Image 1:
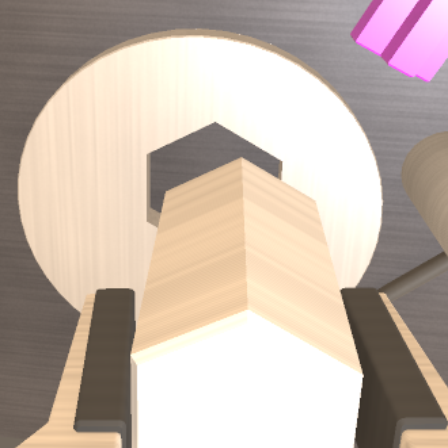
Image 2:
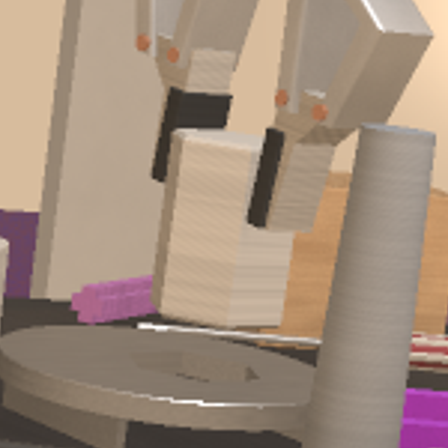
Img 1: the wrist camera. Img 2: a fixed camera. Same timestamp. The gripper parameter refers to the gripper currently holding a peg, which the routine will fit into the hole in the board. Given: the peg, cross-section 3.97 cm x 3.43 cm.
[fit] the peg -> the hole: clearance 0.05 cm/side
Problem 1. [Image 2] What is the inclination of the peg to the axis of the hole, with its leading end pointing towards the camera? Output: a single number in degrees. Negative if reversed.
+0.3
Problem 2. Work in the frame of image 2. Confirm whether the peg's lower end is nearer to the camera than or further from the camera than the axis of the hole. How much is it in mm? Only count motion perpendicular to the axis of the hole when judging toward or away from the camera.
5 mm nearer
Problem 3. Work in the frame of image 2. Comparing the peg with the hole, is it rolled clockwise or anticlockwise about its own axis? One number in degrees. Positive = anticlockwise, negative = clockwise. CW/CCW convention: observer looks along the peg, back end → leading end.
+0.1
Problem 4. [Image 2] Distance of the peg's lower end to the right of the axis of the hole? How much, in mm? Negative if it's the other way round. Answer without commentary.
+4
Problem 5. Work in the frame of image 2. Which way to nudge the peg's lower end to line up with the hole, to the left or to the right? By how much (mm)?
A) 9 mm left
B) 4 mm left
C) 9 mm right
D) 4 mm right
B
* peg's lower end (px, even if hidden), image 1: [237, 230]
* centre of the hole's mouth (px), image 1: [212, 192]
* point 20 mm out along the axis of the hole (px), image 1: [210, 237]
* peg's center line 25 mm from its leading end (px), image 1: [239, 303]
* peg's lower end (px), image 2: [213, 316]
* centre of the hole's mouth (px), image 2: [193, 365]
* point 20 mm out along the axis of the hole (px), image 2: [203, 297]
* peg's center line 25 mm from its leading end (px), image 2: [226, 229]
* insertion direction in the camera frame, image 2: [-0.11, 0.97, 0.21]
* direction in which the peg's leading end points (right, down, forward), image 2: [-0.12, 0.97, 0.21]
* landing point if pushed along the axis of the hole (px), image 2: [206, 371]
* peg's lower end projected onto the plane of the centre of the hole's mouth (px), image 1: [236, 195]
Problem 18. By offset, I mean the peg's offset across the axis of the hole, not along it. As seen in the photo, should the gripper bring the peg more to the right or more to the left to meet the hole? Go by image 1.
It should bring it more to the left.
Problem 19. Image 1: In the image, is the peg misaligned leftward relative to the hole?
No
